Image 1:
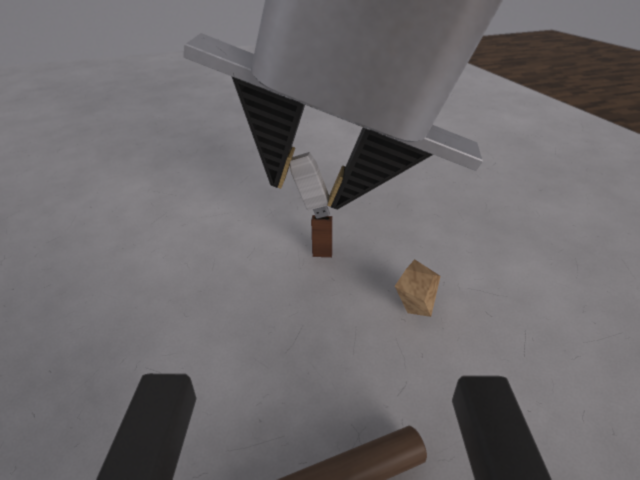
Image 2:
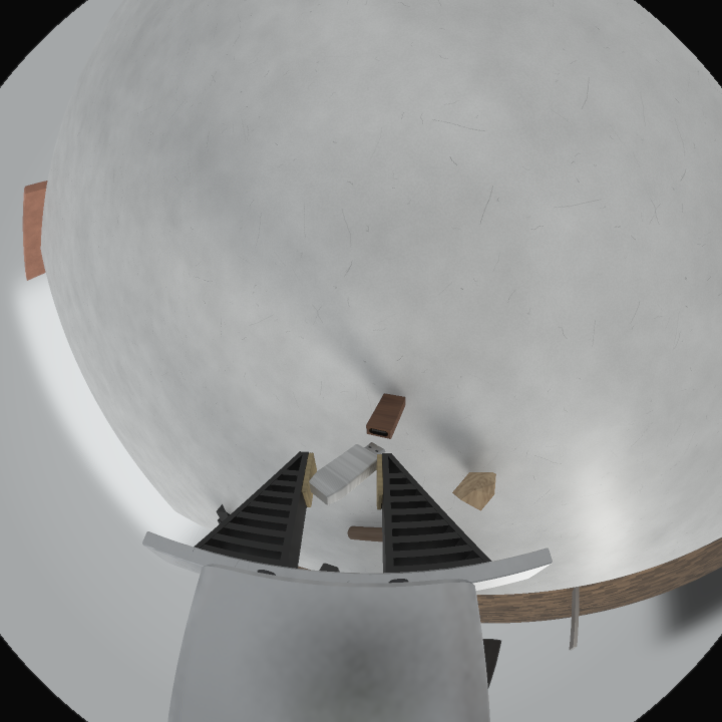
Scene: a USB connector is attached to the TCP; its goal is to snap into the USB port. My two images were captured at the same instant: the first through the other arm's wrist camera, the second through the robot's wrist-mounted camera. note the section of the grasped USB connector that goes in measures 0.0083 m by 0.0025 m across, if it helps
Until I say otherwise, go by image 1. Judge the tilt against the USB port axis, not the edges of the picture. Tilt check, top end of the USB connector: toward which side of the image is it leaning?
Left
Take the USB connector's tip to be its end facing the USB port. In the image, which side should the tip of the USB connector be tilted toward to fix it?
Left
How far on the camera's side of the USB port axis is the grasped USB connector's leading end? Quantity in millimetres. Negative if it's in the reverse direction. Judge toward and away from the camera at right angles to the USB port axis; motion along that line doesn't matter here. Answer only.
+4.8
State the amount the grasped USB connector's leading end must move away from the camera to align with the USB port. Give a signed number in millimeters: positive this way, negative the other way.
+4.8
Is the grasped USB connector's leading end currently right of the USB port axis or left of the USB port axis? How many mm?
0.8 mm right
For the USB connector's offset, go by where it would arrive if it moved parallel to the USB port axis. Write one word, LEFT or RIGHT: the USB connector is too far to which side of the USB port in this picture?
RIGHT
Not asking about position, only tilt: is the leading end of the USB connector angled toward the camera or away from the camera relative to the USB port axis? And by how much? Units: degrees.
6.9° toward
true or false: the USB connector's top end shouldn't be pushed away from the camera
true
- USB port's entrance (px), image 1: (321, 217)
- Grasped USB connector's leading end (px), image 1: (323, 216)
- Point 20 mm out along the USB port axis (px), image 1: (321, 186)
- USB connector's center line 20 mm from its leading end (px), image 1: (310, 183)
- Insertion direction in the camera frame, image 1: [0.02, 0.80, 0.60]
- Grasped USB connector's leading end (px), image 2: (378, 447)
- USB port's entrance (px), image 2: (378, 432)
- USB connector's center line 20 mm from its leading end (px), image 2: (346, 472)
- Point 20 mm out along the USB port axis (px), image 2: (361, 464)
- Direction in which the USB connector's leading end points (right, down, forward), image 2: [0.66, -0.30, 0.69]
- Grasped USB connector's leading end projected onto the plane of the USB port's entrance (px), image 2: (381, 440)
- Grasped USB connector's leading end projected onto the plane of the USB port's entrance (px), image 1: (323, 222)
